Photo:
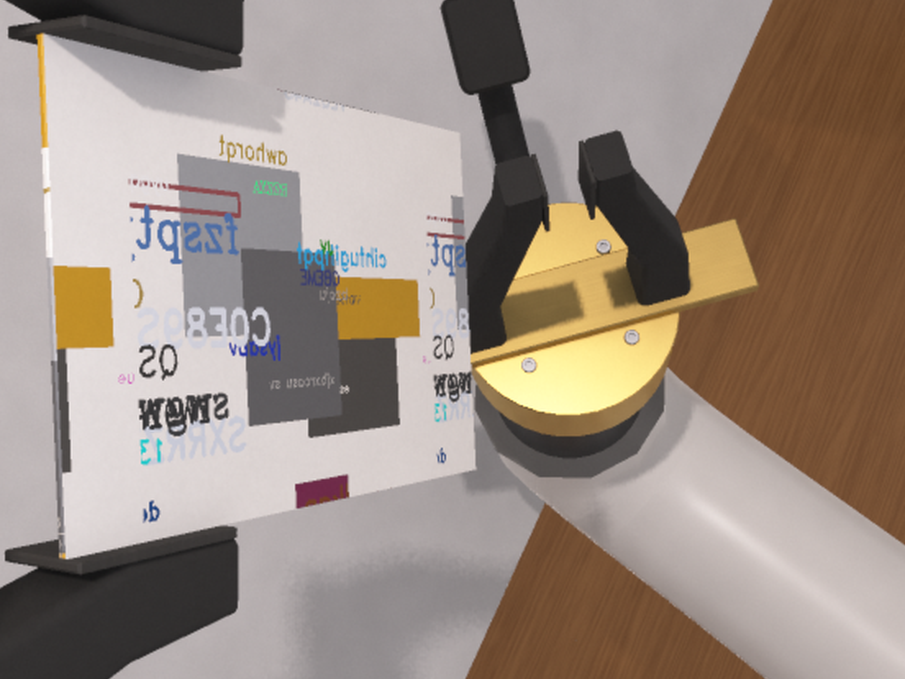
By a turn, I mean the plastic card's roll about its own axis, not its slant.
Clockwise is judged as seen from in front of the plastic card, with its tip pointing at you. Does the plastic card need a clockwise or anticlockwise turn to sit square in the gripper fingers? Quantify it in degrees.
anticlockwise, 4 degrees

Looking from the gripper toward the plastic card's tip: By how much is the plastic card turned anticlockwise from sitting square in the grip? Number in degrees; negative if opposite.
+4
